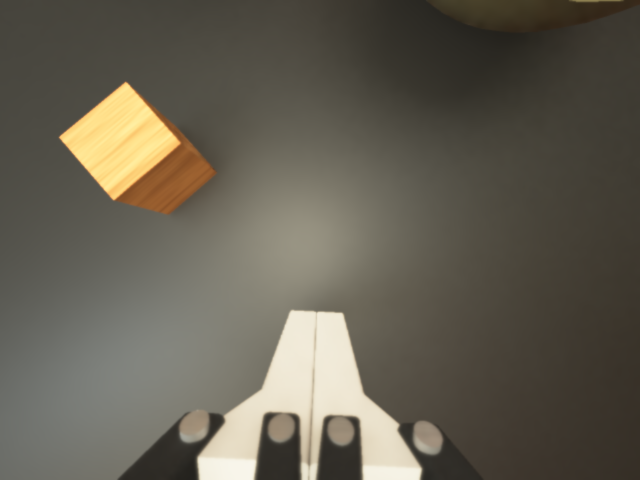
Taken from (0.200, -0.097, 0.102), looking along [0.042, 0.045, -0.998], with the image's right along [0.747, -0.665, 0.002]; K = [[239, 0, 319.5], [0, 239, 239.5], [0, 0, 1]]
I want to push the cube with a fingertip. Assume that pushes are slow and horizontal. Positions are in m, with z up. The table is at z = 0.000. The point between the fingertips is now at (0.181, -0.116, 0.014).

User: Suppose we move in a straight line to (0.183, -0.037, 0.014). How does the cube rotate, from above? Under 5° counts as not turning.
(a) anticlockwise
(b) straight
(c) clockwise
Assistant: a
